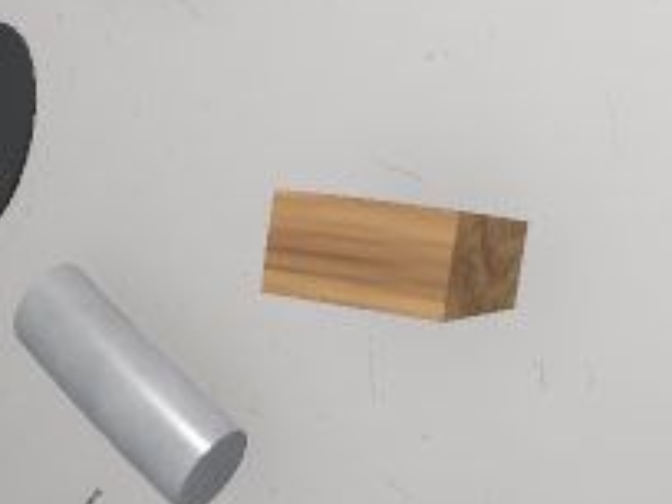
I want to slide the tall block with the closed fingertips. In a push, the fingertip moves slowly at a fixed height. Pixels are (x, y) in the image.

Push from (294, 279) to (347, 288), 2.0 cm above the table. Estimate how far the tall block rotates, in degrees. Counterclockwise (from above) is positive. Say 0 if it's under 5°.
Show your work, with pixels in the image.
In the image, it goes mostly right.
The center of mass is at (402, 252). Projected to the push's height, it's at (417, 252).
The push's line passes below the center of mass.
Pushing right, below the center of mass, turns it counterclockwise.
Answer: 14
